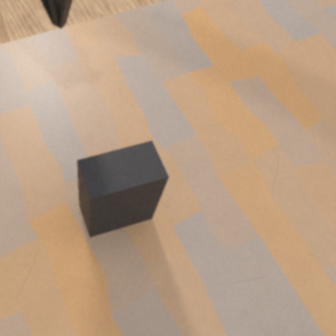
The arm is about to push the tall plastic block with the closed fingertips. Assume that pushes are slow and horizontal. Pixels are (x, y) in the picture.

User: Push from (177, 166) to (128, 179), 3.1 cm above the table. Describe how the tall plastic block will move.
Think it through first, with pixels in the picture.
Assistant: In the picture, it goes mostly left.
The center of mass is at (118, 192).
The push's line passes above the center of mass.
Pushing left, above the center of mass, turns it counterclockwise.
Answer: It slides, and turns counterclockwise by about 35° (seen from above).
